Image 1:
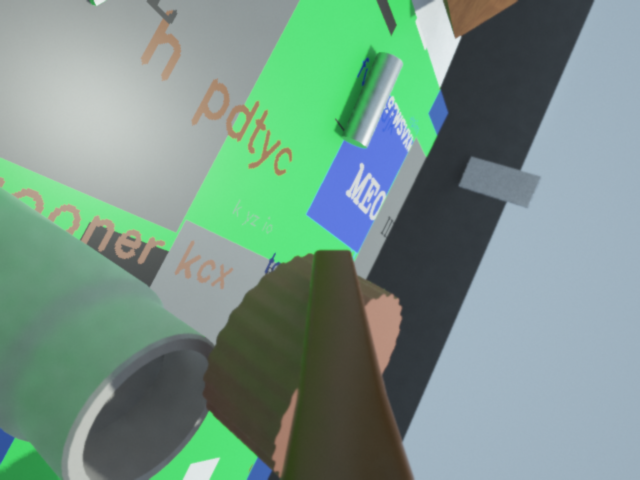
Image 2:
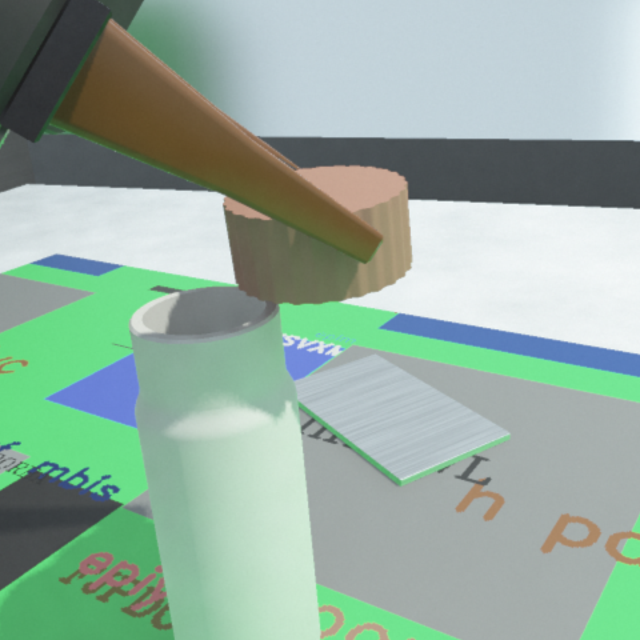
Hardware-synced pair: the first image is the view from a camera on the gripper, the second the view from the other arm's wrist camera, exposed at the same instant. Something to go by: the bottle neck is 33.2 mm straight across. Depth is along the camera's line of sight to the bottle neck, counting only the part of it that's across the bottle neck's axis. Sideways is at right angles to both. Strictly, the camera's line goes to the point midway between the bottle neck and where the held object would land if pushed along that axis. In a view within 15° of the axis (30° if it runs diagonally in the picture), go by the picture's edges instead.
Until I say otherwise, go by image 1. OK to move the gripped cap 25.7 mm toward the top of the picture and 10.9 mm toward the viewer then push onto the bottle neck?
No. That move goes the wrong way. Tilt the gripped cap's back end 3.2° toward the top of the picture, pivoting on its leading end. Shift the gripped cap 25.7 mm toward the bottom of the picture and 10.9 mm toward the viewer. Then push it straight on.
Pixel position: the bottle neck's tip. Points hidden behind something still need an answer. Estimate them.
[155, 416]
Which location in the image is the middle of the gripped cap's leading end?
[278, 337]
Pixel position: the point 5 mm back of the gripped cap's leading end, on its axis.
[295, 349]
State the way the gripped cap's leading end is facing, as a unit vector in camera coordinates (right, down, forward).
[-0.77, -0.41, 0.50]
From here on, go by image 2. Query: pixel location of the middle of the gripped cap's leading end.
[324, 268]
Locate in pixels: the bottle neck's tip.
[204, 310]
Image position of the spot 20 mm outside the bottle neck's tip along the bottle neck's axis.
[192, 223]
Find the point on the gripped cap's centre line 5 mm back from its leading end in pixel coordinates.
[321, 247]
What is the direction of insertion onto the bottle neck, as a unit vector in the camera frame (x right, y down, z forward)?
[0.06, 0.93, 0.35]
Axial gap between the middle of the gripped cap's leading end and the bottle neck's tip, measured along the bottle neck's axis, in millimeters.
5.6 mm
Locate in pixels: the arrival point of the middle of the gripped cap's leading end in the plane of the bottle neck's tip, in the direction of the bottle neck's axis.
[325, 291]
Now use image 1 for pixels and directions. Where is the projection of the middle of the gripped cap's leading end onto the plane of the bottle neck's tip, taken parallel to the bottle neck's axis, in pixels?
[259, 325]
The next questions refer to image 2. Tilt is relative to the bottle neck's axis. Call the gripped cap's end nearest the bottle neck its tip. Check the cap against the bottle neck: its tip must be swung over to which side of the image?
Left
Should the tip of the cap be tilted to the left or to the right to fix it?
The tip should be tilted to the left.
